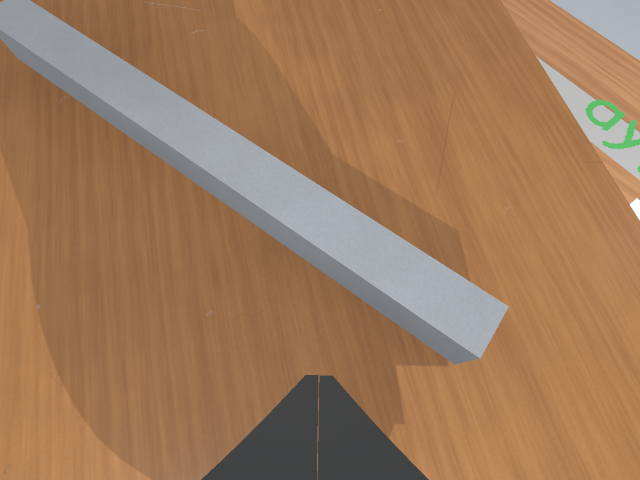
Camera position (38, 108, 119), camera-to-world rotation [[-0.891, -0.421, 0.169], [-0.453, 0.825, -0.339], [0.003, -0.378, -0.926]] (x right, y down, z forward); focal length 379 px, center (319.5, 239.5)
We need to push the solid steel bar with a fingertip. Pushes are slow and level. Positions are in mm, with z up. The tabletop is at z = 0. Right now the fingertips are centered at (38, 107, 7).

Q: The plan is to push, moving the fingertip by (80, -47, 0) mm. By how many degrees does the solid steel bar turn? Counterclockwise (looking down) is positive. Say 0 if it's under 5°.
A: 0

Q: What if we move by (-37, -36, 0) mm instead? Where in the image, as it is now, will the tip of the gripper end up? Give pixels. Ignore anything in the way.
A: (491, 333)

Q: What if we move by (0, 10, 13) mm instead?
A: (298, 433)

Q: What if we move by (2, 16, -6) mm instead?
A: (287, 443)

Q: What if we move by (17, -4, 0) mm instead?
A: (271, 347)
